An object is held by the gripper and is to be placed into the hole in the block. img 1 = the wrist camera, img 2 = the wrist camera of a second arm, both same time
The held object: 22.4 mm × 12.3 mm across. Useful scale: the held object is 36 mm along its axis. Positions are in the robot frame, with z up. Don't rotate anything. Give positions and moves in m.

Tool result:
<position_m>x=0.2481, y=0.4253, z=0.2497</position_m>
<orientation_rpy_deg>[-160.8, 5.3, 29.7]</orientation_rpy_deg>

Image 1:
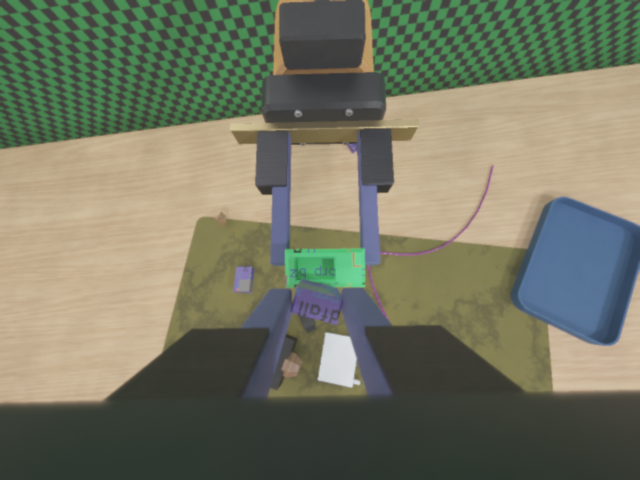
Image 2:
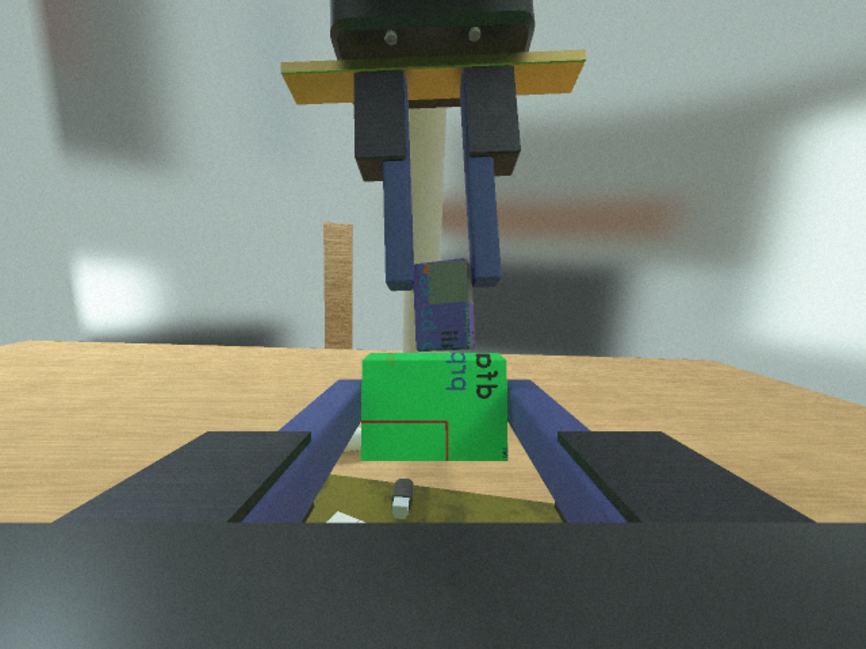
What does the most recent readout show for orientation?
[-160.8, 5.3, 29.7]
